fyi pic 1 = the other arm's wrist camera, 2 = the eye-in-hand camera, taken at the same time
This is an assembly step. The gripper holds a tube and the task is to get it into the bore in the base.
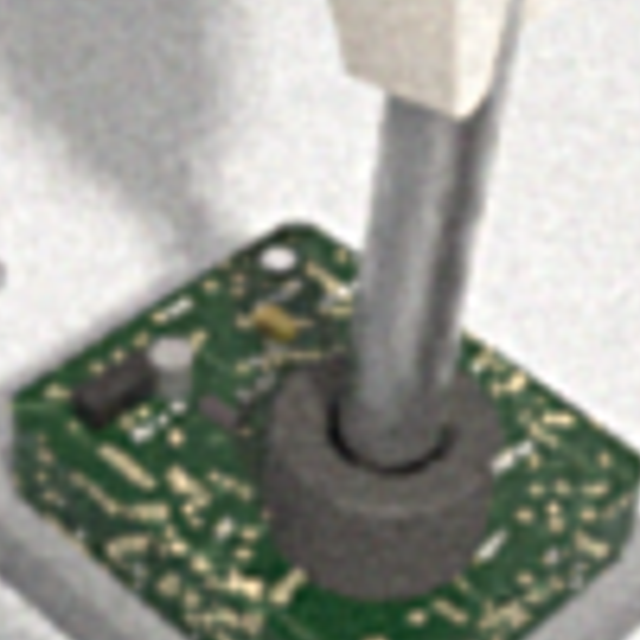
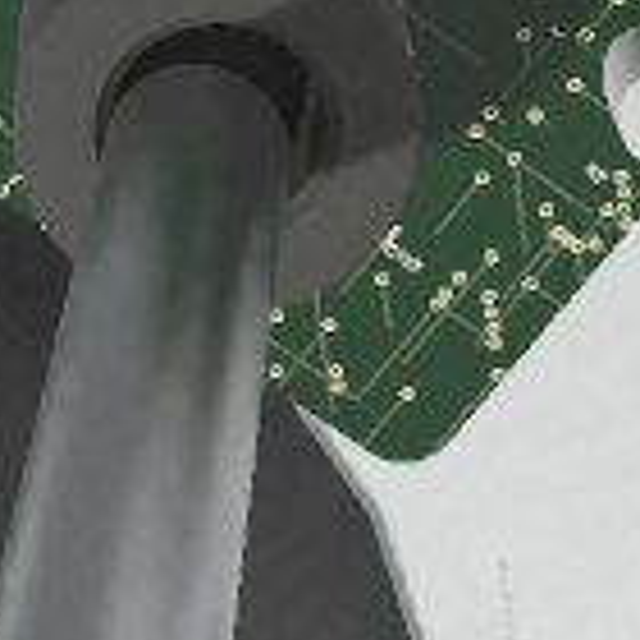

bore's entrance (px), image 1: (387, 424)
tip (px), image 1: (389, 422)
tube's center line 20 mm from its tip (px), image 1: (409, 307)
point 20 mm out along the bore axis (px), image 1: (403, 294)
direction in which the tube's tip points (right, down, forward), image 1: [-0.04, 0.56, 0.83]
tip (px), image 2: (198, 148)
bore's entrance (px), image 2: (218, 132)
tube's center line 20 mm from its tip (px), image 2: (167, 313)
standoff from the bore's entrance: 2 mm
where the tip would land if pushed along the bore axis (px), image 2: (197, 136)
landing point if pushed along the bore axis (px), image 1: (388, 433)

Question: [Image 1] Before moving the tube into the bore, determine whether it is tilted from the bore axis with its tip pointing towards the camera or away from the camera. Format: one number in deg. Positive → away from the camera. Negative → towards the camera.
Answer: 6

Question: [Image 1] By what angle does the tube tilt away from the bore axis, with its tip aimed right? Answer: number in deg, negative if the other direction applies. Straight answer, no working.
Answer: -1

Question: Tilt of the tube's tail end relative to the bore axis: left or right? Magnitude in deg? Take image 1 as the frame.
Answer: 1° right

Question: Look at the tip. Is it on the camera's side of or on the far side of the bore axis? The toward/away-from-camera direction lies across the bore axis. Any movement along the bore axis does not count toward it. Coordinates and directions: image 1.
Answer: camera's side
